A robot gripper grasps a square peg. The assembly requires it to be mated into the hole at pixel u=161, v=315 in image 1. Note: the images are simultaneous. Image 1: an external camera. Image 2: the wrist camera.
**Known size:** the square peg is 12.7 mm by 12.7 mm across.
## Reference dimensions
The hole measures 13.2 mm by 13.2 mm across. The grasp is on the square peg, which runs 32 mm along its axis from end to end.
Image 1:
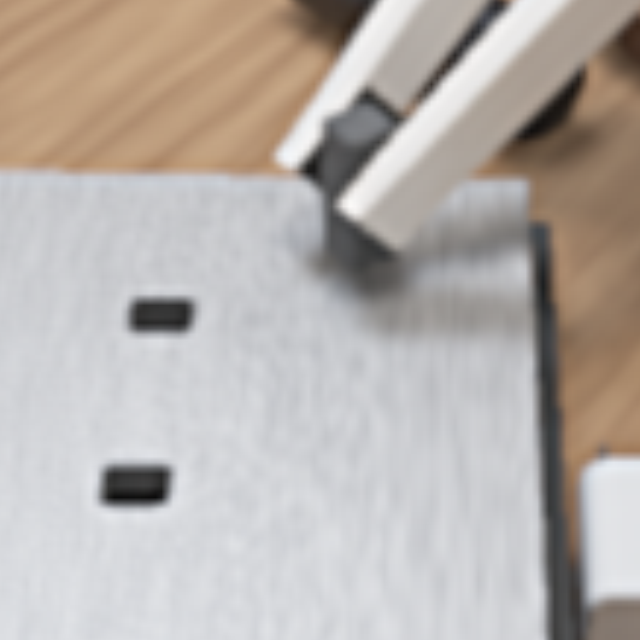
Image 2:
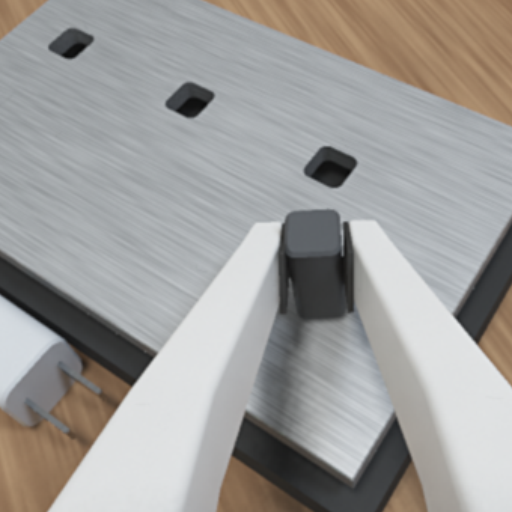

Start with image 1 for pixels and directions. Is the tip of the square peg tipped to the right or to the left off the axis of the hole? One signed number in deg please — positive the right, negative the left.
+1
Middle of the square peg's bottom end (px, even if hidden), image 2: (321, 297)
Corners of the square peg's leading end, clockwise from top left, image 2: (299, 279), (341, 277), (343, 315), (300, 317)

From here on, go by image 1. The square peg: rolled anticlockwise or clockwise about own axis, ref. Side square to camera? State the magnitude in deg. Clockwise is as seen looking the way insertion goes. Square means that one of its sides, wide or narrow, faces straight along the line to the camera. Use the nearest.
Hard to tell from this view: somewhere between 3 degrees anticlockwise and 41 degrees anticlockwise. I'd look again from closer, or from another side.

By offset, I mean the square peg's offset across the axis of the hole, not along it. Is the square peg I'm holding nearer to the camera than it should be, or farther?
It's farther than it should be.
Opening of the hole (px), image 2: (330, 166)
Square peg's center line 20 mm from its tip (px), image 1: (359, 170)

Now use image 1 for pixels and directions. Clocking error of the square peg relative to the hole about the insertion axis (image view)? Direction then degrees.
CCW 34 deg

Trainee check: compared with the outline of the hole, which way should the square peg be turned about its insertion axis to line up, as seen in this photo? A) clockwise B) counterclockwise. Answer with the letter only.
A
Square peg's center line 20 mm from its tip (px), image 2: (315, 257)

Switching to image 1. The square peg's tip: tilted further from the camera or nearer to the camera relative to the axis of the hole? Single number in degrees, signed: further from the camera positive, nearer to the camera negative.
0
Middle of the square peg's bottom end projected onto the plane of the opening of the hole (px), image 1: (361, 257)
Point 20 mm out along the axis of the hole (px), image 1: (156, 231)
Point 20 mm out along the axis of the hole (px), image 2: (326, 122)

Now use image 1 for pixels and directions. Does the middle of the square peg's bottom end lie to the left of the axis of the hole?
No
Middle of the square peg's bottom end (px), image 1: (361, 251)
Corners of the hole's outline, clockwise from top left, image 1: (130, 295), (197, 296), (192, 334), (123, 334)
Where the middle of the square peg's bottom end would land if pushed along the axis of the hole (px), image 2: (321, 299)
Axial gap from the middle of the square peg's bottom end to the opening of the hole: 1.4 mm
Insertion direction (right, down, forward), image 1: [-0.10, 0.82, 0.57]

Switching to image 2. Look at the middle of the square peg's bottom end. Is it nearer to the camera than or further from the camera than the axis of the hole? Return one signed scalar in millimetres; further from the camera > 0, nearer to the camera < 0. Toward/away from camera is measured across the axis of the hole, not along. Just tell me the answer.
-43.6
